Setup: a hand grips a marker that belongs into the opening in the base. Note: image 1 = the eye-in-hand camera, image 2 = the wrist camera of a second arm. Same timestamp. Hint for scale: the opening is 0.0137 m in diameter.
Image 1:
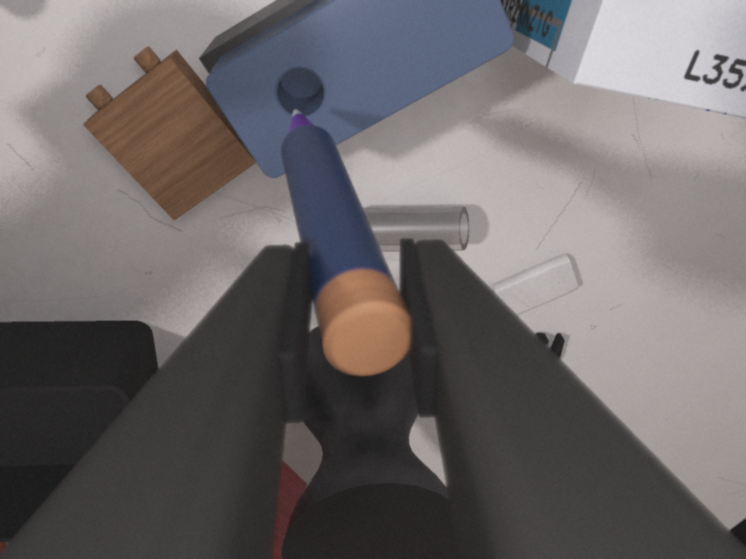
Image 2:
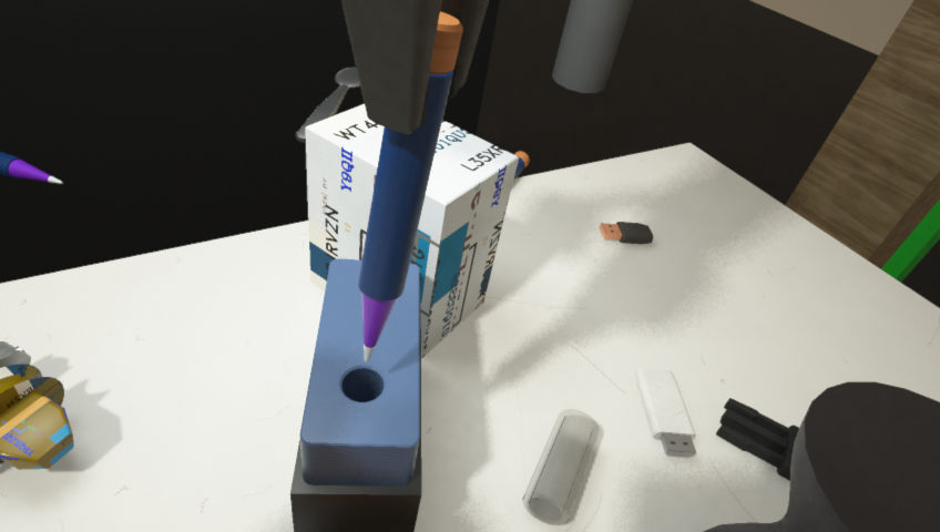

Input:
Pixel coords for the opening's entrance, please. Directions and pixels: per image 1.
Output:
(300, 93)

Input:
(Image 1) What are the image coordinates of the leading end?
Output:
(295, 111)

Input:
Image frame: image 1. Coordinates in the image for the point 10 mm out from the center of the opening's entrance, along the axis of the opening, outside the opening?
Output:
(300, 102)

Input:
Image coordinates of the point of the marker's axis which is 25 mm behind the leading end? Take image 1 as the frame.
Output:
(306, 143)

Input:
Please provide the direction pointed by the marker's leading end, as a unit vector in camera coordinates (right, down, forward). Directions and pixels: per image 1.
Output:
[-0.20, -0.53, 0.82]

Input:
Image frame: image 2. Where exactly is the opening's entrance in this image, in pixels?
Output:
(363, 383)

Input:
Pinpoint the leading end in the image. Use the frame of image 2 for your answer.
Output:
(366, 360)

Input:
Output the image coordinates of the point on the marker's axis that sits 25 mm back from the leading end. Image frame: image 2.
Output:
(378, 299)

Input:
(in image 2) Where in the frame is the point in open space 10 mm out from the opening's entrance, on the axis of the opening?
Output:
(364, 363)

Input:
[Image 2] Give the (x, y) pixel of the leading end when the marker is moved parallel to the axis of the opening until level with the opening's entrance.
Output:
(364, 387)

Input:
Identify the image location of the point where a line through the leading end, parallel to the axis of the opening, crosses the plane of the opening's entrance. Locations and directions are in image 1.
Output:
(296, 98)

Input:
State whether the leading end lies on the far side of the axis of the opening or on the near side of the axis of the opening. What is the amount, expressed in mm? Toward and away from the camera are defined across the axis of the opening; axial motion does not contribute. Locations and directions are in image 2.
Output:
2 mm to the near side

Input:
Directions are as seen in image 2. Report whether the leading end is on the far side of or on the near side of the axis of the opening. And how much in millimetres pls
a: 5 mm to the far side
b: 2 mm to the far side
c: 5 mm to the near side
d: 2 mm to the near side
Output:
d

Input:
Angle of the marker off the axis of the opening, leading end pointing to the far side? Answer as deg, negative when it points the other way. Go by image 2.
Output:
-4

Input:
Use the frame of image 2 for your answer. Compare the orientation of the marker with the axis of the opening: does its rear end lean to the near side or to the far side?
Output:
far side

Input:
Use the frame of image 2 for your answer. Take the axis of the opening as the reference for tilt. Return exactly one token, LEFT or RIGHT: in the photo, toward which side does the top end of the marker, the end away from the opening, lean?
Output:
RIGHT

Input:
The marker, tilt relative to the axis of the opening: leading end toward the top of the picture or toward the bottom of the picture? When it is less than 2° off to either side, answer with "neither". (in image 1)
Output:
up

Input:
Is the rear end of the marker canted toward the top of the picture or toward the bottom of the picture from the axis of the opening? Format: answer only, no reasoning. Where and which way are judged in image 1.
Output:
down
